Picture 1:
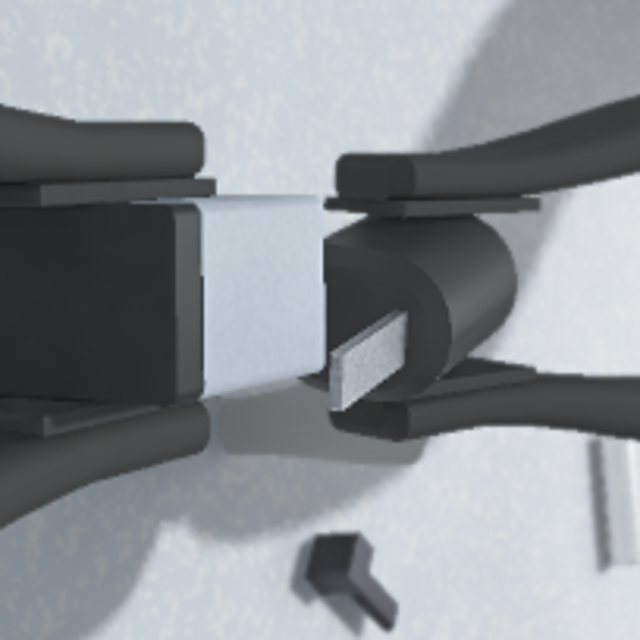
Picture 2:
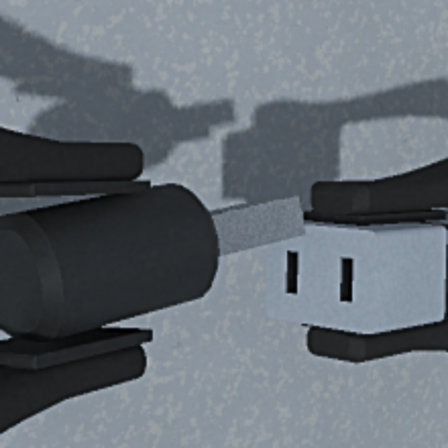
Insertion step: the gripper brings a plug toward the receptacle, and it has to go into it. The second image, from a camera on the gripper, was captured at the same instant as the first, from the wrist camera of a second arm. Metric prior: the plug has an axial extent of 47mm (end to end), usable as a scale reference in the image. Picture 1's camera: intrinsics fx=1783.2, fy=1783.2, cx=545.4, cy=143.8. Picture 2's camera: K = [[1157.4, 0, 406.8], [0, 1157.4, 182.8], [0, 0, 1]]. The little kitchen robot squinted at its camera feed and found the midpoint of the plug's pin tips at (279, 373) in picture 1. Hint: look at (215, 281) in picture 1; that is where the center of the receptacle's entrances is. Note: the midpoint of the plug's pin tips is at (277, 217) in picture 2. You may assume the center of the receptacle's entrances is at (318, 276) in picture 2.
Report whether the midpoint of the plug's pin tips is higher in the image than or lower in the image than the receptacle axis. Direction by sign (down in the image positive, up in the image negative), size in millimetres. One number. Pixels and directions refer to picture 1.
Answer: +10
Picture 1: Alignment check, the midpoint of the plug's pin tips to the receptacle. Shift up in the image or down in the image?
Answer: up
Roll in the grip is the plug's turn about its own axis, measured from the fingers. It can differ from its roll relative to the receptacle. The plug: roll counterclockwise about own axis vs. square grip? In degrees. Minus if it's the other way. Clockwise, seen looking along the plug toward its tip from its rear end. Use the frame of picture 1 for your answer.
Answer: +5
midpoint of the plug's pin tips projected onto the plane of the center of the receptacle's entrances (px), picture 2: (321, 215)
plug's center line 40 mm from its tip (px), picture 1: (415, 284)
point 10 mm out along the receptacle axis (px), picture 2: (278, 280)
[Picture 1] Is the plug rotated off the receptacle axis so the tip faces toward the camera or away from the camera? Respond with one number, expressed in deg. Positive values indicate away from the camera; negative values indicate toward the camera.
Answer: -5
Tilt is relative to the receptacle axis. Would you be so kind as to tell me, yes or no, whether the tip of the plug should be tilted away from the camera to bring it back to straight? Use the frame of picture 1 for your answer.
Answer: Yes
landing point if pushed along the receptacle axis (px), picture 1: (219, 387)
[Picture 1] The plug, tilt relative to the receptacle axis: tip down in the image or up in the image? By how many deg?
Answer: down, 10°
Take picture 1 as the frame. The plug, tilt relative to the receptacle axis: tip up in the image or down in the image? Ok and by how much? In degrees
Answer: down, 10°
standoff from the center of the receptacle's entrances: 11 mm
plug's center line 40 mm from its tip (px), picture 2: (55, 270)
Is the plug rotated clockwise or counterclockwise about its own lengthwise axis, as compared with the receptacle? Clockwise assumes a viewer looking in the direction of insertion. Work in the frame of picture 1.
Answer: counterclockwise
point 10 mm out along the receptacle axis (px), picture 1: (270, 273)
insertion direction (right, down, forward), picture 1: [-0.41, 0.01, -0.91]
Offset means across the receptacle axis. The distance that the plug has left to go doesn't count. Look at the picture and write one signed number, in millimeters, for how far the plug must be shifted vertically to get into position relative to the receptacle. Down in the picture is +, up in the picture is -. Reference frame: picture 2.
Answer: +10 mm
